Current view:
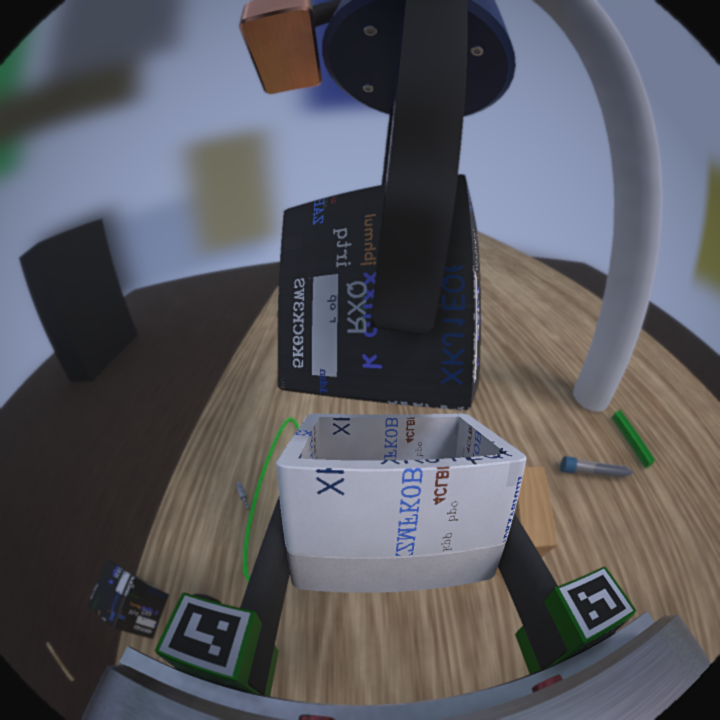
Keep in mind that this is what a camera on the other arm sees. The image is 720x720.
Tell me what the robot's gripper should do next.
Roll the grasped component 26 degrees counterclockwise, as seen from its back end. Shift the grasped component 3.6 mm right and 1.3 mm away from the camera. Then push it straight in.
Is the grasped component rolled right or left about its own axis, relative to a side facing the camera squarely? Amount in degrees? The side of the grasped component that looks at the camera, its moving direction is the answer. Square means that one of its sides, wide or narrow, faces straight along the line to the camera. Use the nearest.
20 degrees left
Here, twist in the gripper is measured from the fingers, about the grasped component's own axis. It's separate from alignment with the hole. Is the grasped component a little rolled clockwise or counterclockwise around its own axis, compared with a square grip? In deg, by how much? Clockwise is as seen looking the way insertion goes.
26 degrees clockwise
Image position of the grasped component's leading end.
(387, 389)
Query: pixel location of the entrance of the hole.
(398, 434)
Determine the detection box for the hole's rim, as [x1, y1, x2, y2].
[298, 416, 506, 458]
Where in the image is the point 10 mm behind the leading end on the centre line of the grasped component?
(388, 354)
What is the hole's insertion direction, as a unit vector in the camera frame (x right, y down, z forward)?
[-0.01, 1.00, 0.07]
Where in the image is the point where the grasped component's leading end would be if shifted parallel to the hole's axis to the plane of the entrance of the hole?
(385, 435)
